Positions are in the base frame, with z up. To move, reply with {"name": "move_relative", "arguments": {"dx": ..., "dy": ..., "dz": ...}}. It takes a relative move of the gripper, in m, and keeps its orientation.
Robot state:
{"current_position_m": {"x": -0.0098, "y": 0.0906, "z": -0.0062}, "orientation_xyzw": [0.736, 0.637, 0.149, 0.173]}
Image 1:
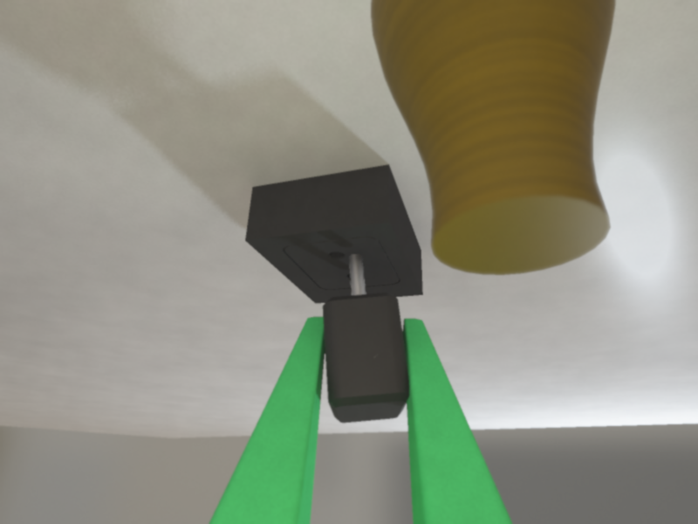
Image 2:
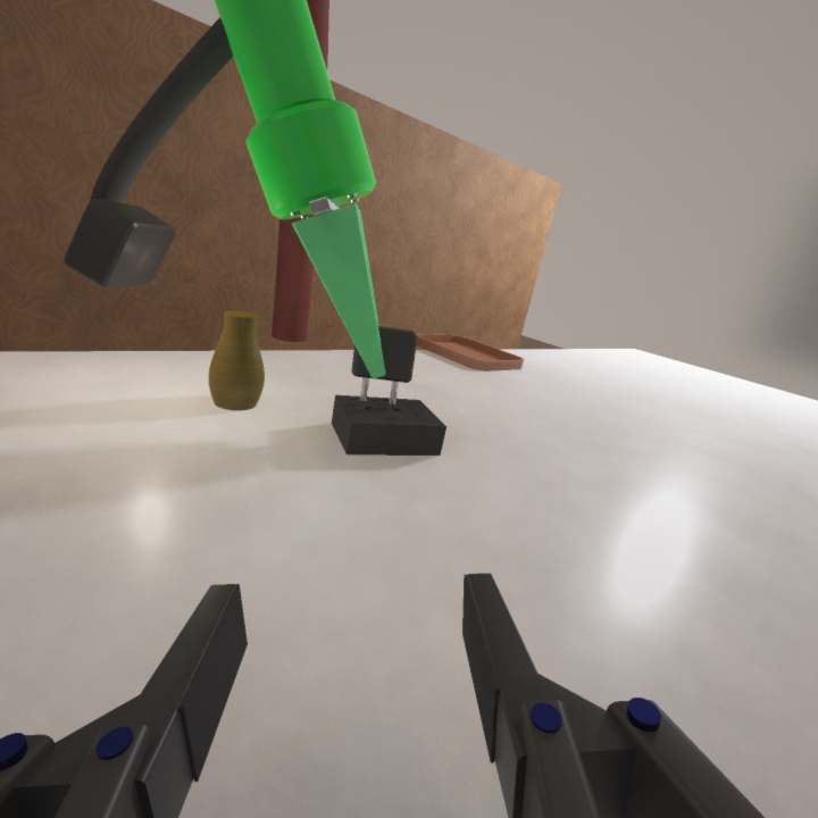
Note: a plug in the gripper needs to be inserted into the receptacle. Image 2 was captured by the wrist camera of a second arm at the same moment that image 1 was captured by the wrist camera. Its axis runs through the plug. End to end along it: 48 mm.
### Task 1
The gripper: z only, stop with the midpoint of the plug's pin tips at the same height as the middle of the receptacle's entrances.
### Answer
{"name": "move_relative", "arguments": {"dx": 0.0000, "dy": 0.0000, "dz": -0.0024}}

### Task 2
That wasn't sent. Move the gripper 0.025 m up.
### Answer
{"name": "move_relative", "arguments": {"dx": 0.0000, "dy": 0.0000, "dz": 0.0250}}
